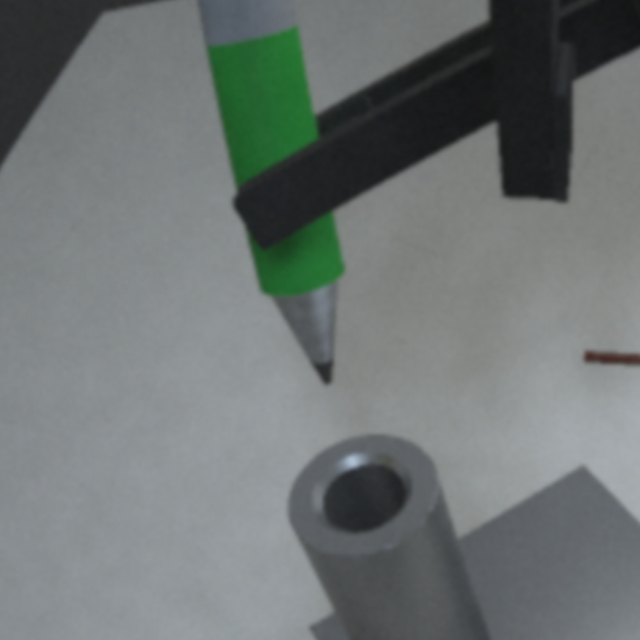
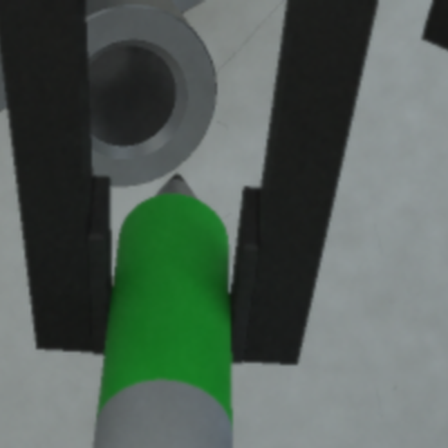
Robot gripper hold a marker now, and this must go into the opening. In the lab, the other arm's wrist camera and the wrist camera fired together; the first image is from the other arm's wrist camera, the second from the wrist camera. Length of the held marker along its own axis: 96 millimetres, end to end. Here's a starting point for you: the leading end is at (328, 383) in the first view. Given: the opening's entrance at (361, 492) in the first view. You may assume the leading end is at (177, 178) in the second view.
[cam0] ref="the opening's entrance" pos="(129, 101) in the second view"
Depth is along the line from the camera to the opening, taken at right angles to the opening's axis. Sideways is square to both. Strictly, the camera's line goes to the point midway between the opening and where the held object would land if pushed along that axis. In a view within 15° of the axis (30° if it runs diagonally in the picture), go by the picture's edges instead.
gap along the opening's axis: 34 mm
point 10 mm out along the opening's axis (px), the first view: (350, 462)

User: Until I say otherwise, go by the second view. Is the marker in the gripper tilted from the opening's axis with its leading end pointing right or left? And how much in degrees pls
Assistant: right, 15 degrees

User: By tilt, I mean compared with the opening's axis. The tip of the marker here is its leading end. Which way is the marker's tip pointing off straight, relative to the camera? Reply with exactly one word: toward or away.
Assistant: away

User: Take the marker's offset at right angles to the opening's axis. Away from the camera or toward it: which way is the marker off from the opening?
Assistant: toward
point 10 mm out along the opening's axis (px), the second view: (143, 124)
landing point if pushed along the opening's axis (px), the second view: (127, 94)
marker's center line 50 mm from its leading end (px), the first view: (272, 141)
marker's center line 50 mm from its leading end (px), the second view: (168, 344)
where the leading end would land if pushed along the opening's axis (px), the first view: (367, 489)

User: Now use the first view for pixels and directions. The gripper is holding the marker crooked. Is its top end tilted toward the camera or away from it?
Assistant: away

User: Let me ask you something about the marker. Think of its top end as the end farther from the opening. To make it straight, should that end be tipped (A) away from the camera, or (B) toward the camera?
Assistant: B

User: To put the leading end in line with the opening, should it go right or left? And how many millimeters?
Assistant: left, 1 mm

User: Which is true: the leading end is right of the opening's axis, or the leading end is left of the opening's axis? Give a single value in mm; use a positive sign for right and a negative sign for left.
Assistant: 1
